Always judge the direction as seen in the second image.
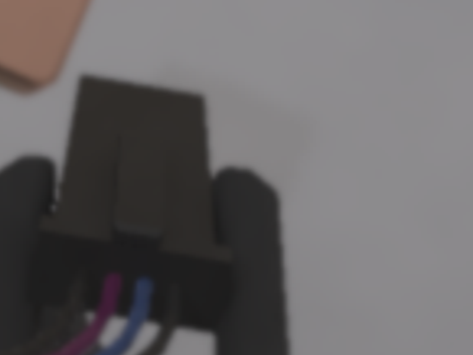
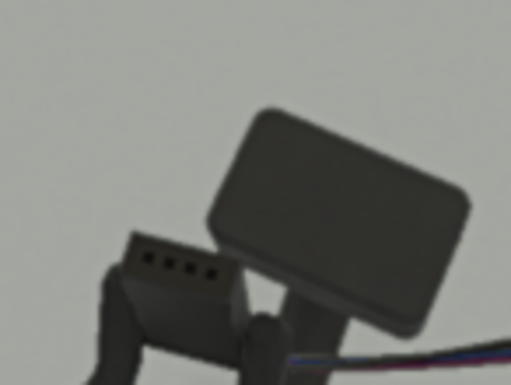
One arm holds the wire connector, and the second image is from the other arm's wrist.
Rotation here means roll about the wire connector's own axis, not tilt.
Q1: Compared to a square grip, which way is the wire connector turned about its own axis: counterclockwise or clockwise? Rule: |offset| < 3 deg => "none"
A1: Counterclockwise
